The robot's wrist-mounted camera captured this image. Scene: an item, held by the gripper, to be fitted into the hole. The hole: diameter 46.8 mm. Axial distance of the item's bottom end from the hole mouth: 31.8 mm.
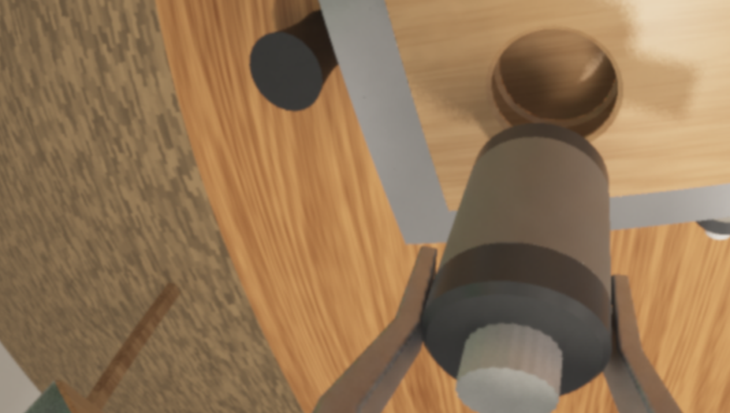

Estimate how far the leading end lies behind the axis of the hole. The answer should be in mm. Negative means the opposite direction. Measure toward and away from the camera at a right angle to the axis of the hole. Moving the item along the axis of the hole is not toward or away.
16.9
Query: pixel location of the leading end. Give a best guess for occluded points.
(540,179)
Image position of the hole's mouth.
(554,91)
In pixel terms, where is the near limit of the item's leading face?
(549,126)
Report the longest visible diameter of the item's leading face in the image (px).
123
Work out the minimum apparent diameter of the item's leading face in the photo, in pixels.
100
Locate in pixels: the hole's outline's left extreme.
(490,81)
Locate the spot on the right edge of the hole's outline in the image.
(617,101)
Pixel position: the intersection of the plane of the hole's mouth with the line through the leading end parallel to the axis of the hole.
(548,131)
